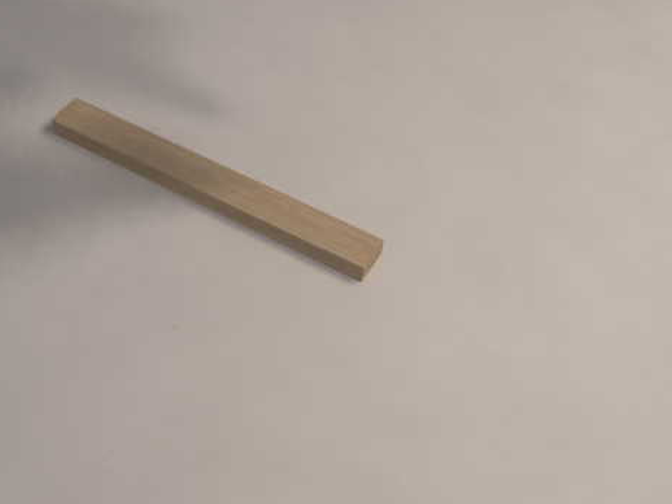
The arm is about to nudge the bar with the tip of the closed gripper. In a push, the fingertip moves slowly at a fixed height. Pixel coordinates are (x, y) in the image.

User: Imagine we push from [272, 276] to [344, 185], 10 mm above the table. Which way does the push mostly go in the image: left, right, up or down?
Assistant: up

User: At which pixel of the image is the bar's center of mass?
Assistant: [209, 183]

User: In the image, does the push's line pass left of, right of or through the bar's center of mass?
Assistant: Right of it

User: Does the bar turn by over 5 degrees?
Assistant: Yes.
